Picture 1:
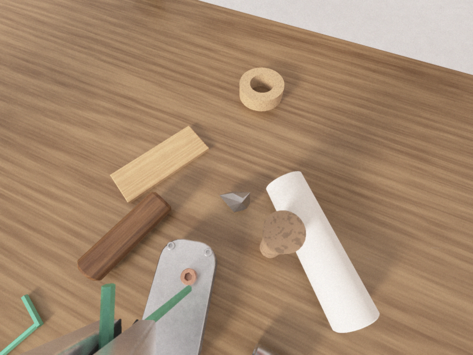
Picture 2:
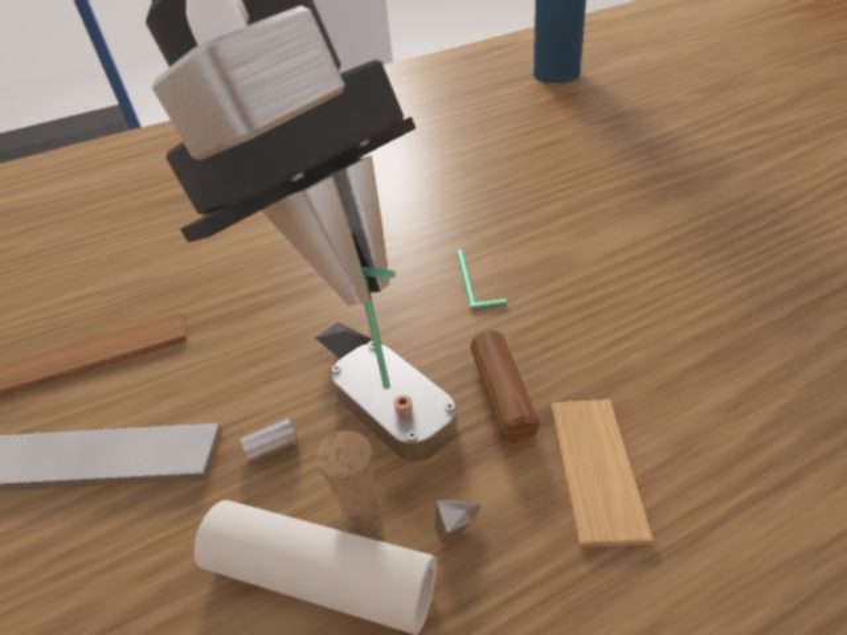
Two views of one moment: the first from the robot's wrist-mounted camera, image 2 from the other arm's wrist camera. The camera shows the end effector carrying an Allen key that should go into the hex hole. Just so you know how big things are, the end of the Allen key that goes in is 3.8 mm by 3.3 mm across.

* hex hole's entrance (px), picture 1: (188, 276)
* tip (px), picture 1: (189, 288)
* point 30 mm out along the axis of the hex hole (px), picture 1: (174, 274)
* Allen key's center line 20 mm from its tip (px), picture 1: (170, 304)
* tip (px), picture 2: (387, 388)
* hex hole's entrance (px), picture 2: (402, 401)
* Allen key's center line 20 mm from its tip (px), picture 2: (378, 349)
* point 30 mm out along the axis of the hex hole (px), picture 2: (395, 356)
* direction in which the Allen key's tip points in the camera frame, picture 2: [0.18, 0.92, 0.35]
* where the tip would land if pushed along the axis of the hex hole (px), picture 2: (389, 399)
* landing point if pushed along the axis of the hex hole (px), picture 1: (191, 288)

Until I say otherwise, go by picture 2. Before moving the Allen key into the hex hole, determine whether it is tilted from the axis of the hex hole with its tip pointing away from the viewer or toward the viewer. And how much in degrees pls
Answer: toward, 21.3°

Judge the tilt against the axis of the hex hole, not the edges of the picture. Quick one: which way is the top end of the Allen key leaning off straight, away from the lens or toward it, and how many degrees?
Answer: Away from the lens, 21.3°

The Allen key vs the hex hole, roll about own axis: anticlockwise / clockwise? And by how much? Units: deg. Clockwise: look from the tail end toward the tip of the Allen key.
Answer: Hard to tell from this view: probably between 1.0° clockwise and 34.0° anticlockwise. I'd look again from closer, or from another side.

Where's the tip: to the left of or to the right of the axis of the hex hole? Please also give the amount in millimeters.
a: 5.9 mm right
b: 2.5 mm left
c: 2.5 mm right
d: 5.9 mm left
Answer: d

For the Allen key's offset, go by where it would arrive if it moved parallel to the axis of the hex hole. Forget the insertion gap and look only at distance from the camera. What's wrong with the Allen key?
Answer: Too far from the camera.

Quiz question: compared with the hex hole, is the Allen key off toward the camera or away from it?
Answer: Away from it

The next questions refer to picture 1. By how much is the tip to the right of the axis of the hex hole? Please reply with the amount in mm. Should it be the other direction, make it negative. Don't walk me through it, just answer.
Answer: 2.6

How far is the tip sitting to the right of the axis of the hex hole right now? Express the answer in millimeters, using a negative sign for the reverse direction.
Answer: 2.6
